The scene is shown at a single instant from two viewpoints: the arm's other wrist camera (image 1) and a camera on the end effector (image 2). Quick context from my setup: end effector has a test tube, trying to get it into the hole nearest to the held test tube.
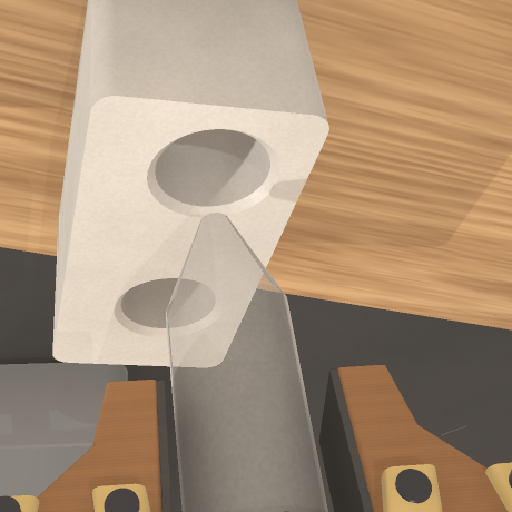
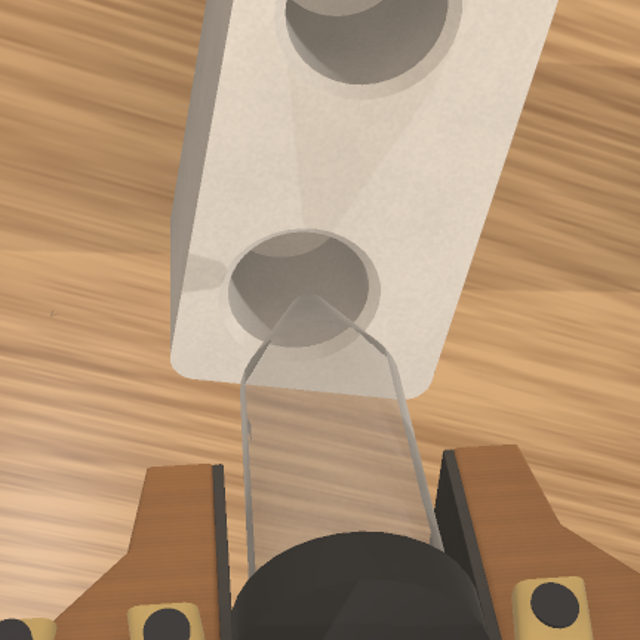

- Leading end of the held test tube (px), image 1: (214, 221)
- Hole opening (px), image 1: (213, 176)
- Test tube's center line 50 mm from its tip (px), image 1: (251, 491)
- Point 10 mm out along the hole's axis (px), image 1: (218, 217)
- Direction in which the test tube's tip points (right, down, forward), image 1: [-0.08, -0.78, 0.62]
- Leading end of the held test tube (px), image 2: (308, 308)
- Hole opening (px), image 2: (299, 297)
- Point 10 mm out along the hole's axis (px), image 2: (306, 337)
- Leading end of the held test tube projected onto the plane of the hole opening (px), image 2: (302, 277)
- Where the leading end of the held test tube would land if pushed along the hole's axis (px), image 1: (210, 188)
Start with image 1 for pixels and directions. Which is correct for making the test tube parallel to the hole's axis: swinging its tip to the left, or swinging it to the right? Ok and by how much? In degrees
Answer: Right, 1°
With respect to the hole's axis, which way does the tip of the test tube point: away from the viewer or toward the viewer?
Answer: Toward
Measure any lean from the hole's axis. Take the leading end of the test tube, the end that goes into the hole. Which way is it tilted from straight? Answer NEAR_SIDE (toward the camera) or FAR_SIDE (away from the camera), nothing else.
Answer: NEAR_SIDE
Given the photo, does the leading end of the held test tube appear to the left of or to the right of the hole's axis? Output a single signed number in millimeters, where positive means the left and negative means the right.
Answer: 0.8
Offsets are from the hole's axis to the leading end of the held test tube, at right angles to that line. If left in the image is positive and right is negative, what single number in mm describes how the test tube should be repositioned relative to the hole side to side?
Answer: -0.8 mm
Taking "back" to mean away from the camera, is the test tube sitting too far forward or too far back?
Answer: too far back
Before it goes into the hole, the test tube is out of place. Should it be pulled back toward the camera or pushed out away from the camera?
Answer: Pulled back
